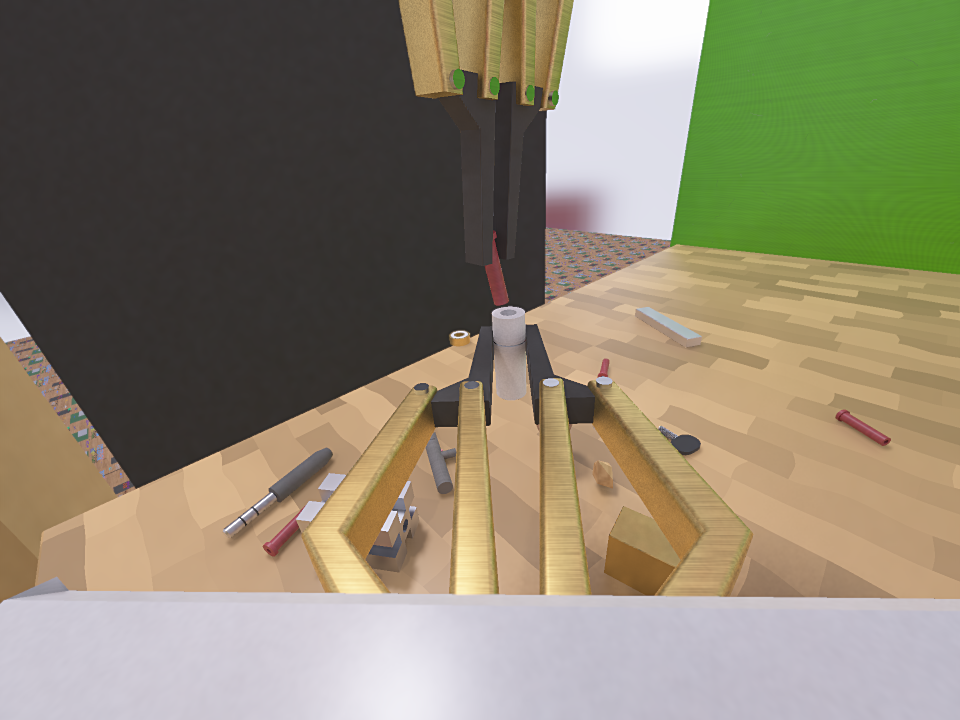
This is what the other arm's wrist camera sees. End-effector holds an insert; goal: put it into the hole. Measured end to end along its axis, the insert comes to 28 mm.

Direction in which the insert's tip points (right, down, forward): [0.25, 0.84, 0.48]

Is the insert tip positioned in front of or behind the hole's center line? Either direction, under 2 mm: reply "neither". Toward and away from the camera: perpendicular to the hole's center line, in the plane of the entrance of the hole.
Behind

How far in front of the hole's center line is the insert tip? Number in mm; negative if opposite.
-9.0

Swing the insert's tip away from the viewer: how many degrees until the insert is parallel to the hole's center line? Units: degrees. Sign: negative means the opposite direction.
-2
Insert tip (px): (501, 302)
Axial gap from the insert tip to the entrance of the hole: 1.2 mm
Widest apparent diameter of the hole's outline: 16 px
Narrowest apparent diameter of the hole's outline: 6 px
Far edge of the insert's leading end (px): (501, 299)
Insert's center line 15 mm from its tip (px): (493, 267)

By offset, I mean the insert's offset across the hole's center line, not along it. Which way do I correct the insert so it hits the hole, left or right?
right

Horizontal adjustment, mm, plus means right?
2.5 mm
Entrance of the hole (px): (508, 312)
